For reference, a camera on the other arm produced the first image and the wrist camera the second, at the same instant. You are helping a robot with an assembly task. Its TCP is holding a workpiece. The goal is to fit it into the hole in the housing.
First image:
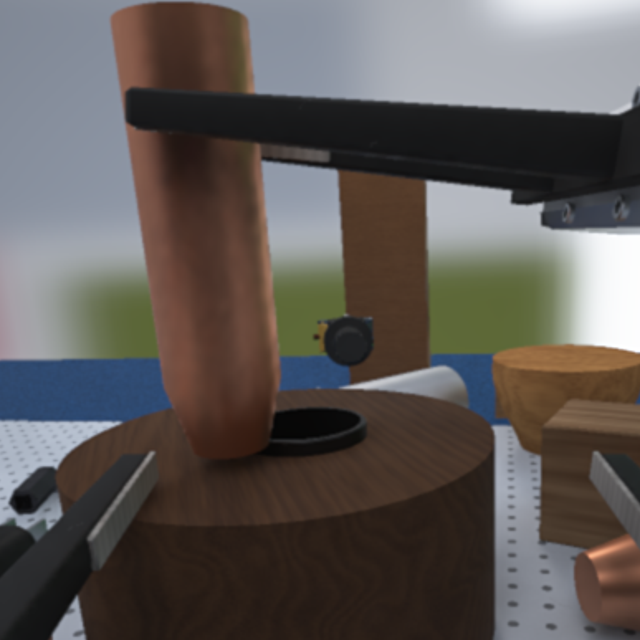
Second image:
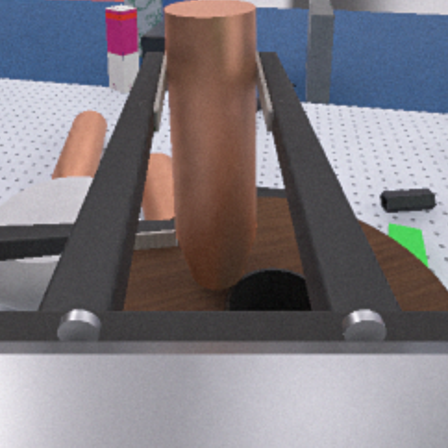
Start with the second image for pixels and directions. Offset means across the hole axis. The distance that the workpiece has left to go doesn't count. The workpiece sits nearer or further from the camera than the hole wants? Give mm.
Further, 13.7 mm.
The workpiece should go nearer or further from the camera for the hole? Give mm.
Nearer, 13.7 mm.
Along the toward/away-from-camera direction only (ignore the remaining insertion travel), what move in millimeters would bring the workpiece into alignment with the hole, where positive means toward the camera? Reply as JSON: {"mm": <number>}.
{"mm": 13.7}
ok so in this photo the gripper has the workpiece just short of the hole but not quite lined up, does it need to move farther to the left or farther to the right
farther to the right
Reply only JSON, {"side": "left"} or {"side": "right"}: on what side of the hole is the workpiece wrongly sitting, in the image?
{"side": "left"}
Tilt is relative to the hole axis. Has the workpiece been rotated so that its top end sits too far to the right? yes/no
no
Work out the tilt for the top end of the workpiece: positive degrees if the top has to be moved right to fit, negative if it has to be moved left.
+2°
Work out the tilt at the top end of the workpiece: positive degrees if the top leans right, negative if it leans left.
-2°
